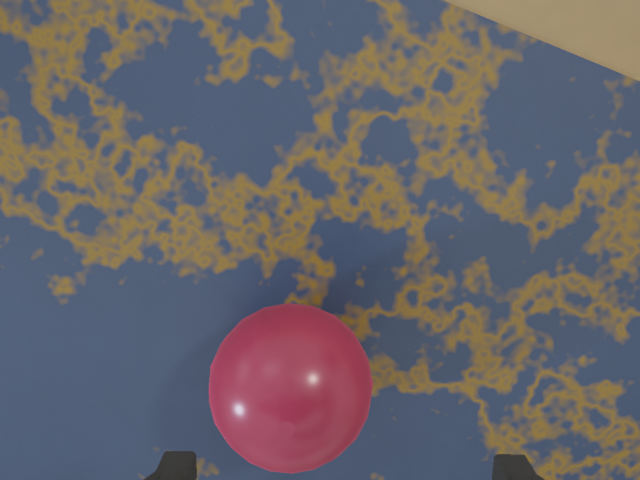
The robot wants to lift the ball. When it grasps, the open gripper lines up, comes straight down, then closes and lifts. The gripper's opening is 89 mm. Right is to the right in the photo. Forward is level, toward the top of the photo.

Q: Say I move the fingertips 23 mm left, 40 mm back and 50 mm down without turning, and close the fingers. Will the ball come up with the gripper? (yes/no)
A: no
